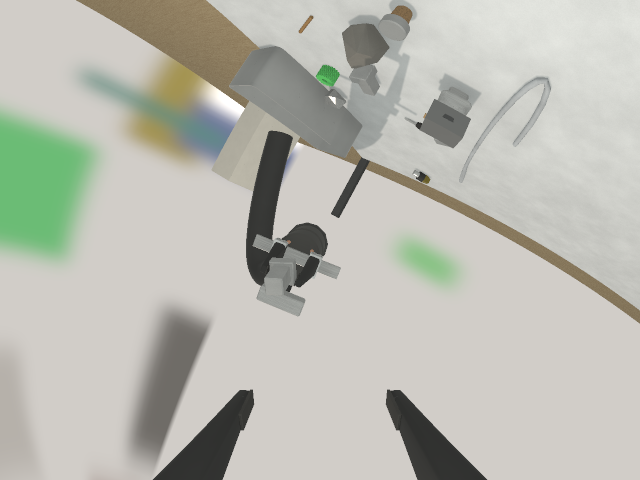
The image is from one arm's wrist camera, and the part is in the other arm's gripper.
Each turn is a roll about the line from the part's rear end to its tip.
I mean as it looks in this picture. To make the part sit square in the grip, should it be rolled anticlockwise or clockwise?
clockwise
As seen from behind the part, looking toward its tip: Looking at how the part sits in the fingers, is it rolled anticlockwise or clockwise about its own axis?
clockwise
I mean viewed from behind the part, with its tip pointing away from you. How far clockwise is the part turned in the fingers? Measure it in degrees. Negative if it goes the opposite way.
22
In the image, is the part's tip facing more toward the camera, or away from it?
toward
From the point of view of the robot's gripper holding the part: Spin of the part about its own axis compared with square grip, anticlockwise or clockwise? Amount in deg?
22 degrees clockwise
